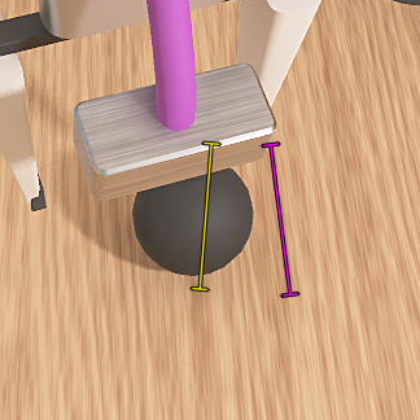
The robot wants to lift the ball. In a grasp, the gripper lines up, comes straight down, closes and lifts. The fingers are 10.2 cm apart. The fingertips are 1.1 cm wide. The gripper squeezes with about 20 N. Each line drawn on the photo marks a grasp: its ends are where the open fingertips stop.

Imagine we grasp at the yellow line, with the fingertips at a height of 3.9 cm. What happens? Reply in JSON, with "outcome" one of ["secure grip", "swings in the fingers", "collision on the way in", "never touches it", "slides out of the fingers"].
{"outcome": "secure grip"}
